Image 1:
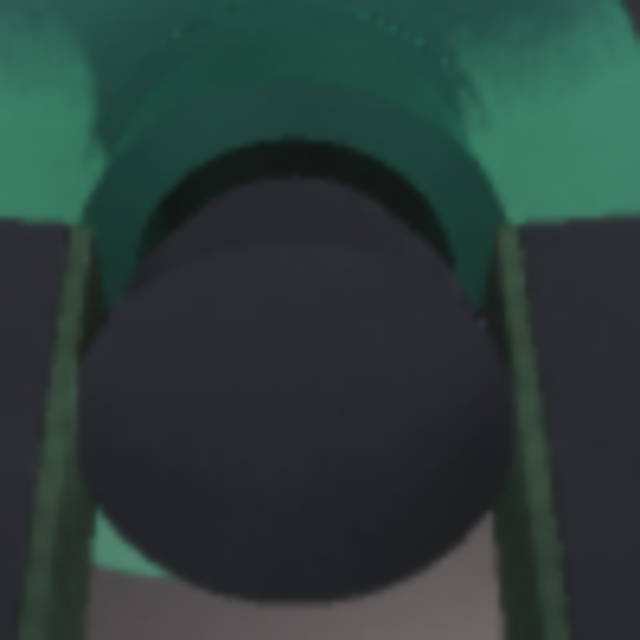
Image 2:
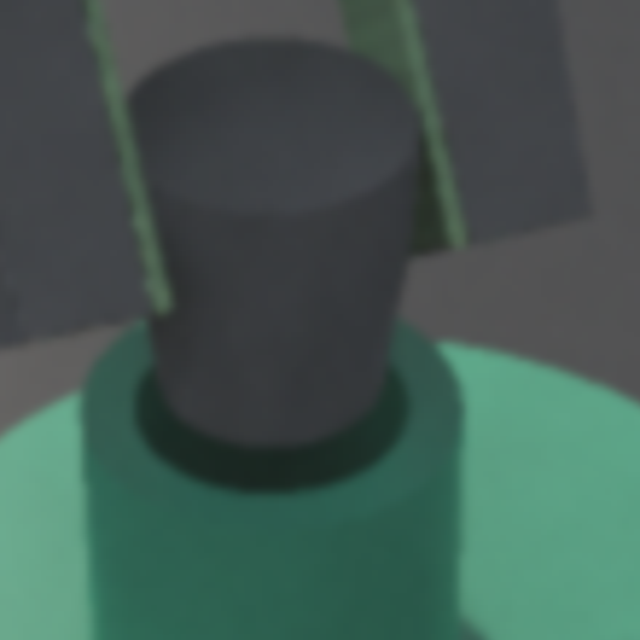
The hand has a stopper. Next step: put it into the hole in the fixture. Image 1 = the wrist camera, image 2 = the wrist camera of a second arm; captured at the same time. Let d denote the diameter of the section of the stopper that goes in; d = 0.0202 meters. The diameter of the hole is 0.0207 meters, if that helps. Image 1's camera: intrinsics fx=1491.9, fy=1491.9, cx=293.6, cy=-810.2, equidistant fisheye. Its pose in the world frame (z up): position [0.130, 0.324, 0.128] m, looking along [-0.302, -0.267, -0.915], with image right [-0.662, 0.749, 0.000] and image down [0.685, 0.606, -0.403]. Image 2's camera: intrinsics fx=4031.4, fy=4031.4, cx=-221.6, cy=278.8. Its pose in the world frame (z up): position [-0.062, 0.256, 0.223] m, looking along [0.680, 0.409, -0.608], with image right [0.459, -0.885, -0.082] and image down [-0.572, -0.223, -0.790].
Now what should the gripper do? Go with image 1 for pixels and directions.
It's lined up and straight, so guide it straight in.
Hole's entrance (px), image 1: [293, 282]
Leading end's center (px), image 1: [293, 295]
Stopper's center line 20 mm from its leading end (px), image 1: [293, 411]
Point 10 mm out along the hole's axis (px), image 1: [294, 331]
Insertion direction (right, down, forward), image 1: [0.00, 0.40, 0.92]
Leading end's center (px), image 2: [270, 374]
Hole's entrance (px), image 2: [270, 405]
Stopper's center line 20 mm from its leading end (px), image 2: [268, 157]
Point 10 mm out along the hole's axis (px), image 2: [269, 300]
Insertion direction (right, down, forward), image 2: [0.08, 0.79, 0.61]
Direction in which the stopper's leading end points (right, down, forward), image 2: [0.08, 0.79, 0.61]
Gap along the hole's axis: 3 mm
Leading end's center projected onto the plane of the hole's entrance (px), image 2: [271, 405]
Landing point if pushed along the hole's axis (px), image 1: [293, 281]
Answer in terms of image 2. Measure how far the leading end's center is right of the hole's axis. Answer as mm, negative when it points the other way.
0
